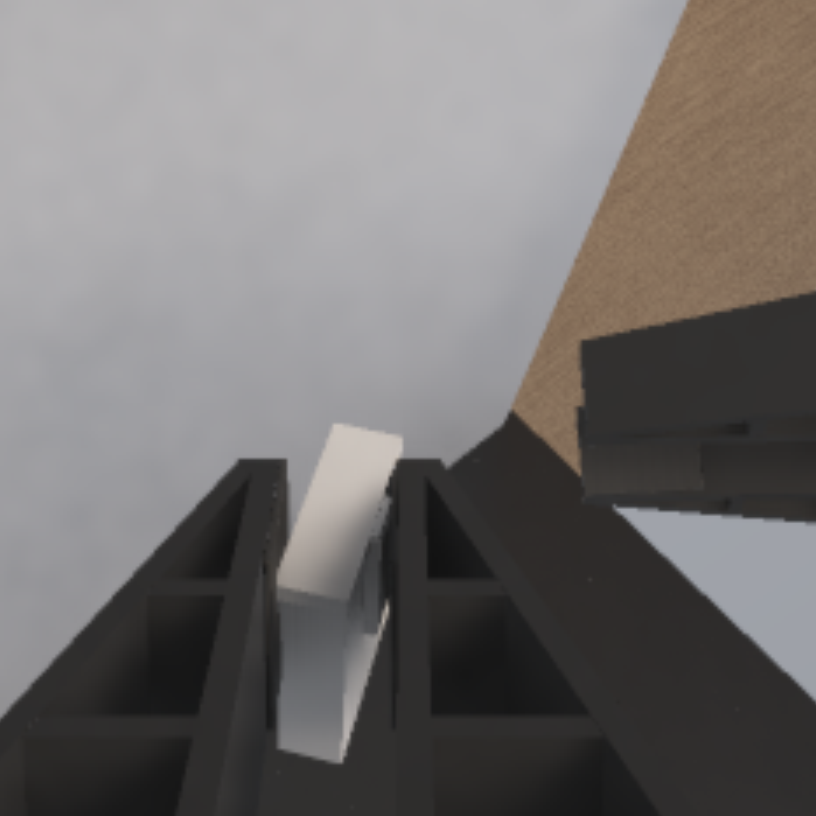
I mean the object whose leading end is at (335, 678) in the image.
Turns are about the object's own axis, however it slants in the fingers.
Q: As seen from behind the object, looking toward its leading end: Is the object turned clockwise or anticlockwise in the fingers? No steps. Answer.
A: clockwise
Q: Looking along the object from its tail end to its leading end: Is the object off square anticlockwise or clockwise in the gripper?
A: clockwise
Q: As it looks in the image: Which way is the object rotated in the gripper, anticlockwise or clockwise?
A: clockwise
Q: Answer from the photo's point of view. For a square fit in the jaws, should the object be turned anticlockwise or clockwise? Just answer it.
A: anticlockwise
